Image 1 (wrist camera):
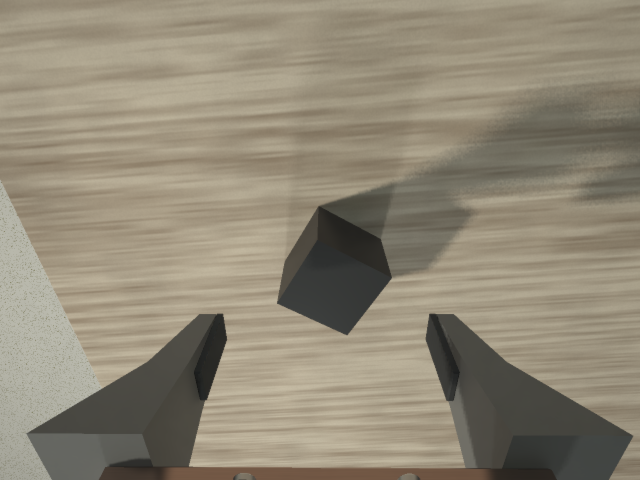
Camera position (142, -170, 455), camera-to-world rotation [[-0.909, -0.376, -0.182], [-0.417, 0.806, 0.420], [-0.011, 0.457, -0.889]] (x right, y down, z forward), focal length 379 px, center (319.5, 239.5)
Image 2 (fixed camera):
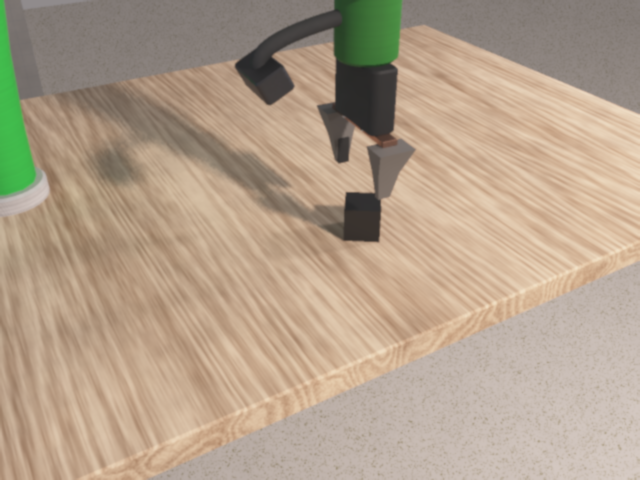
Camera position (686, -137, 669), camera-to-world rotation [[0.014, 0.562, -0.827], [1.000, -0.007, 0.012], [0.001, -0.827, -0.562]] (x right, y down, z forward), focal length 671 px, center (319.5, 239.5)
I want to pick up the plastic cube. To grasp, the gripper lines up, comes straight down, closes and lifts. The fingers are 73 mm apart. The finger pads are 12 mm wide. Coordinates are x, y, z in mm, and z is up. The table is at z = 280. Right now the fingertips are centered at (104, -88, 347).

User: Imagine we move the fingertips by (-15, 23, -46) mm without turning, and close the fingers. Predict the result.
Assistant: It slips out as the fingers close.
